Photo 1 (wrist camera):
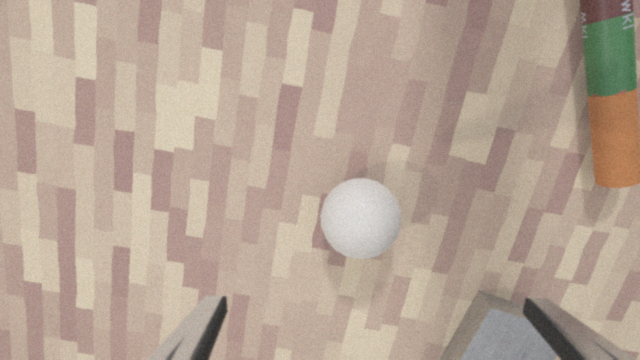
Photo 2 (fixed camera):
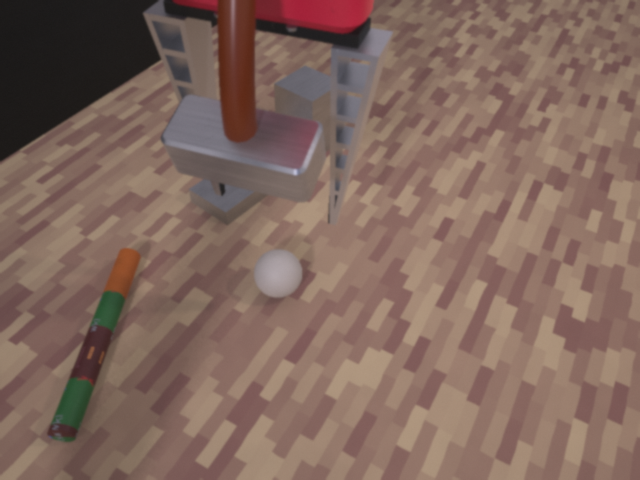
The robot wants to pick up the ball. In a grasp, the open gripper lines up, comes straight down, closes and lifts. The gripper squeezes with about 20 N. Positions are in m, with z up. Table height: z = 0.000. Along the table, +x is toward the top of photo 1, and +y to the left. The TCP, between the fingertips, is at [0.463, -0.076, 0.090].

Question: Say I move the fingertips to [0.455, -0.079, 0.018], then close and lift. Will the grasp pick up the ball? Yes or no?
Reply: Yes

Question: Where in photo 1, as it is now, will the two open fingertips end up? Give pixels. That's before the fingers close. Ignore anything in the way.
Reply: [278, 215] and [437, 216]

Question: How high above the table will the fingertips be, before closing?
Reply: 0.018 m
